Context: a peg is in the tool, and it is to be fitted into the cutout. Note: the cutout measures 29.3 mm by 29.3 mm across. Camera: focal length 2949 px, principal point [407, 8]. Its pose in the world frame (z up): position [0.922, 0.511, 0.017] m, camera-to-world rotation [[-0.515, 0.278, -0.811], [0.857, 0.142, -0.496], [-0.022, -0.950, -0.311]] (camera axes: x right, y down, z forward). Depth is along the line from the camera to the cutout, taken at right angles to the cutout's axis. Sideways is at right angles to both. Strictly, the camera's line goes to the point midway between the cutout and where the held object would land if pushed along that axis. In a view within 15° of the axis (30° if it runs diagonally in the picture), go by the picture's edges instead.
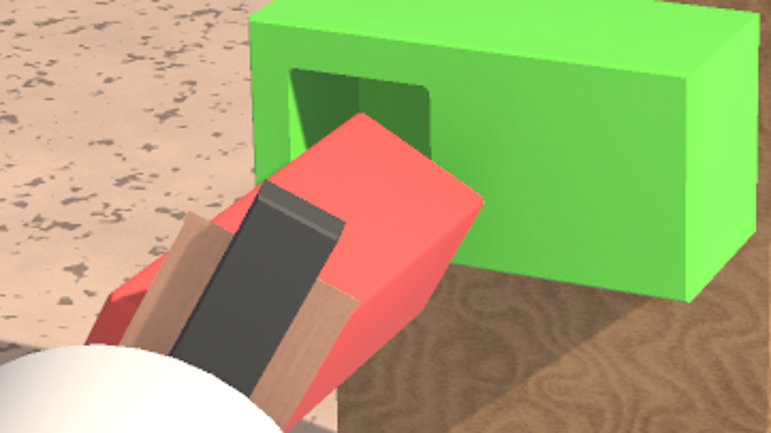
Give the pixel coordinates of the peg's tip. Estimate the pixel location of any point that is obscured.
[392, 211]

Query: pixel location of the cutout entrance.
[359, 150]

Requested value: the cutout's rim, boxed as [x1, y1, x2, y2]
[287, 67, 432, 234]

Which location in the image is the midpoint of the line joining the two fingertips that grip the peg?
[200, 365]

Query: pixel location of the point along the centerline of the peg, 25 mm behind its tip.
[331, 260]

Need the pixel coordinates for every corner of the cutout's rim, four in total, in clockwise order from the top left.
[287, 67], [429, 86], [432, 234], [292, 212]

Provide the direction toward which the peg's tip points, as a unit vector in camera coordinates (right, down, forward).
[0.43, -0.29, 0.86]

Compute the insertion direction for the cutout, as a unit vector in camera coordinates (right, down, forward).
[0.43, -0.29, 0.86]

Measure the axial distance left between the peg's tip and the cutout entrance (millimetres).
3.4 mm

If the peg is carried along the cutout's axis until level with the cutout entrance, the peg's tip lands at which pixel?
[399, 204]

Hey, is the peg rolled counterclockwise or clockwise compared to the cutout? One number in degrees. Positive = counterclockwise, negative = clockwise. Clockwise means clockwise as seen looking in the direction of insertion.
-29

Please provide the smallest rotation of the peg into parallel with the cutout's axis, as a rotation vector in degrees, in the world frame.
[0, 0, 0]

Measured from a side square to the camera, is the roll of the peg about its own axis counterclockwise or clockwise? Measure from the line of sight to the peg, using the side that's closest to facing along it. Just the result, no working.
counterclockwise

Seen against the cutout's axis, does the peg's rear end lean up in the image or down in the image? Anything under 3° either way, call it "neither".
neither

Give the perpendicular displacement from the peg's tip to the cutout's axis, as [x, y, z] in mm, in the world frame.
[0.8, -8.0, 9.7]

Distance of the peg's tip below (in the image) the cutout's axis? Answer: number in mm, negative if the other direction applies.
+12.5

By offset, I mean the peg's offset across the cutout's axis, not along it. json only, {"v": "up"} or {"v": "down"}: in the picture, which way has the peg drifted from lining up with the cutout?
{"v": "down"}

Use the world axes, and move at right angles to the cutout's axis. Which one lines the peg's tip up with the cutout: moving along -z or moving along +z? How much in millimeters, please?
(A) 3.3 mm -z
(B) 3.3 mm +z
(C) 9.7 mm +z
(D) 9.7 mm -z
C
